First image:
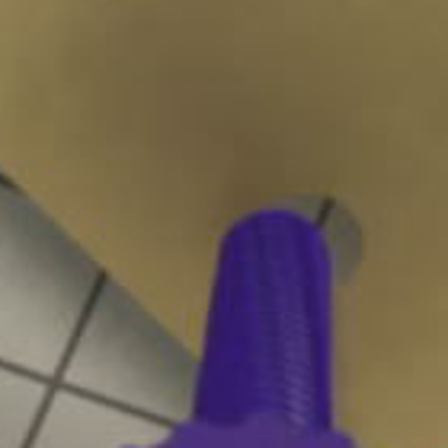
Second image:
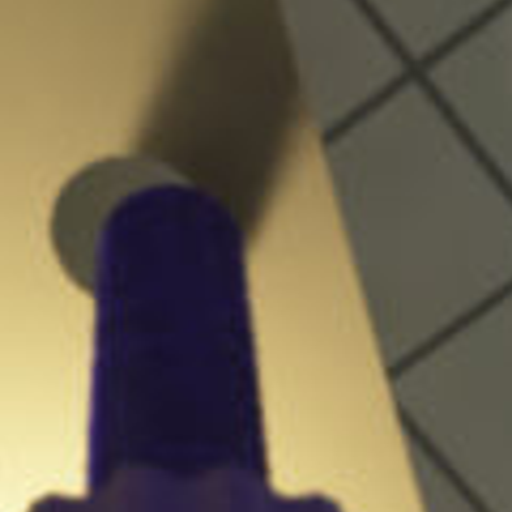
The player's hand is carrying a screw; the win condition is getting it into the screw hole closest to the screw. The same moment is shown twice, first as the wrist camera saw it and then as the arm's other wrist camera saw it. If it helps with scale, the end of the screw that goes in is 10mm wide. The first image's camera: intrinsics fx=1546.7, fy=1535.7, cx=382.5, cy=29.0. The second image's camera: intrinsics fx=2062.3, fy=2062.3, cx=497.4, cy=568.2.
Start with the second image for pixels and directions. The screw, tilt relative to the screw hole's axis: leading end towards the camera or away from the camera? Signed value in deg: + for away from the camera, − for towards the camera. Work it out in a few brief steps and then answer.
Leading end at [171, 250]
30 mm back along its center line: [177, 454]
If it were straight, that would be at [123, 440]
The difference has a component of 0.0 px towards the camera
At about 16.65 px/mm, that's 0.0 / 16.65 = 0.0 mm
Its rear end leans asin(0.0 / 30) = 0° that way
Answer: 0
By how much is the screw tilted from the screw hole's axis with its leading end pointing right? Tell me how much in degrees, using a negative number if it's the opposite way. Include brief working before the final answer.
Leading end at [171, 250]
30 mm back along its center line: [177, 454]
If it were straight, that would be at [123, 440]
The difference has a component of 55.4 px right
At about 18.77 px/mm, that's 55.4 / 18.77 = 3.0 mm
Its rear end leans asin(3.0 / 30) = 6° that way, so its leading end points left
Answer: -6
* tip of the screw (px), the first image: [274, 258]
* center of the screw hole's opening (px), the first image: [304, 250]
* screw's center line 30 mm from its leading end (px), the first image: [262, 412]
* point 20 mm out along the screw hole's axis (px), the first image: [328, 337]
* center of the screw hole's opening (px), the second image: [131, 233]
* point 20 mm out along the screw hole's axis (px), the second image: [96, 348]
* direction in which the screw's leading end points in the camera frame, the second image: [-0.15, -0.50, 0.85]
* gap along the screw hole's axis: 0.6 mm
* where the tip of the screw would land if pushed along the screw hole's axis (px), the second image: [171, 247]
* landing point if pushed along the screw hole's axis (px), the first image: [273, 255]
